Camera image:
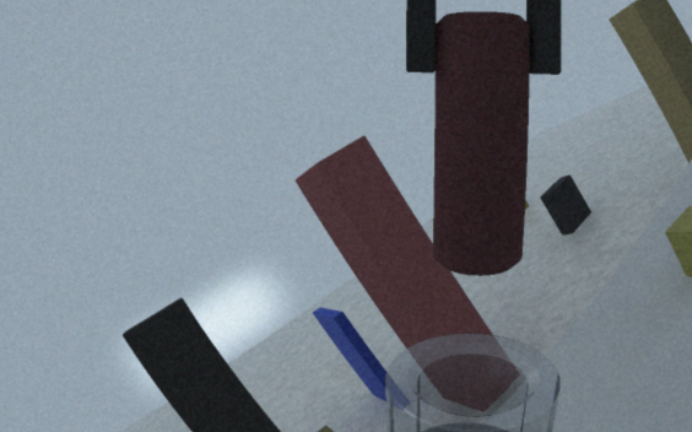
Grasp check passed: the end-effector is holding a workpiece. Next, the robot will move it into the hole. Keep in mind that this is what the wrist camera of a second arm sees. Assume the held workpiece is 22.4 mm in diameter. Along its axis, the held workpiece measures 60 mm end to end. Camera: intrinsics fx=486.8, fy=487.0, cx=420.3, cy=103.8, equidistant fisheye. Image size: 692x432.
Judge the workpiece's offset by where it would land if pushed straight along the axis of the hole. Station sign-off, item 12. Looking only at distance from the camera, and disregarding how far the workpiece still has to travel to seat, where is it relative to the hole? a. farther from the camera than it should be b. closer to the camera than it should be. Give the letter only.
a

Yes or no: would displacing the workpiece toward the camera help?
Yes

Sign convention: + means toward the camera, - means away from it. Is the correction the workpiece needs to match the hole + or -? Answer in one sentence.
The correction is +.
